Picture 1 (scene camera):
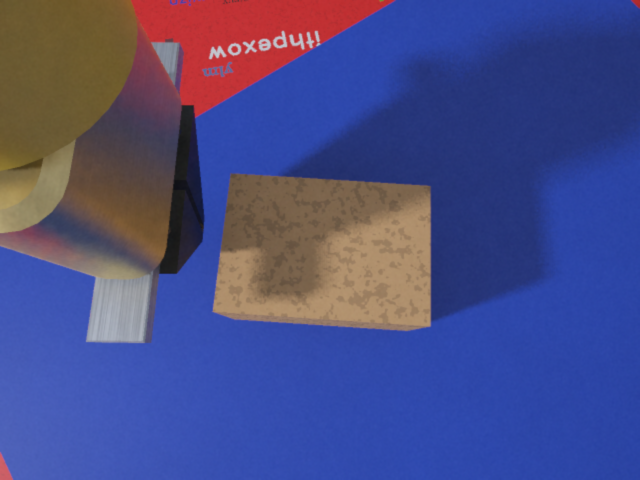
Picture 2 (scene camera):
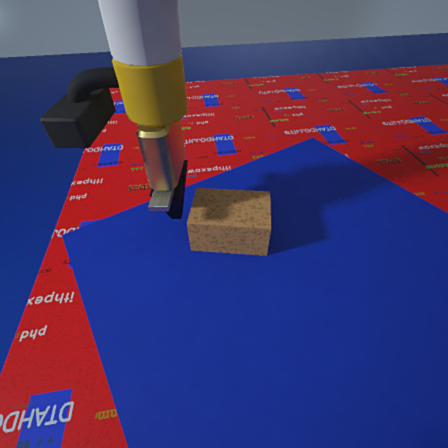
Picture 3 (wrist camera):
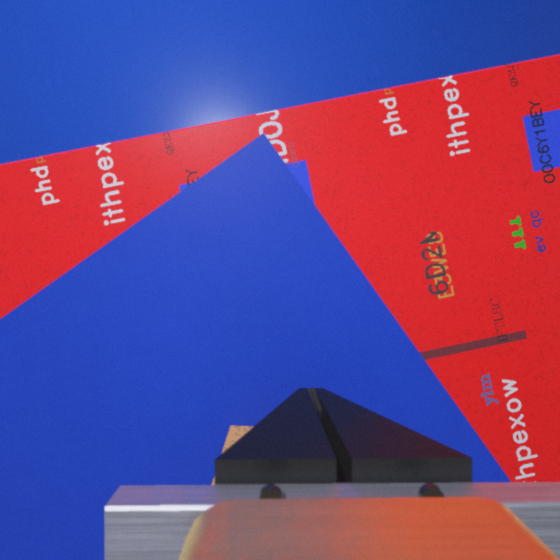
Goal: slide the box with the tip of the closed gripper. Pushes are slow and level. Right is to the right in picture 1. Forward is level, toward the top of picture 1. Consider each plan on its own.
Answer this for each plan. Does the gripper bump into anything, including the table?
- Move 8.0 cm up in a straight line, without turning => No
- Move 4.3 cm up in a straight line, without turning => No
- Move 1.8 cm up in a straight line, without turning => No
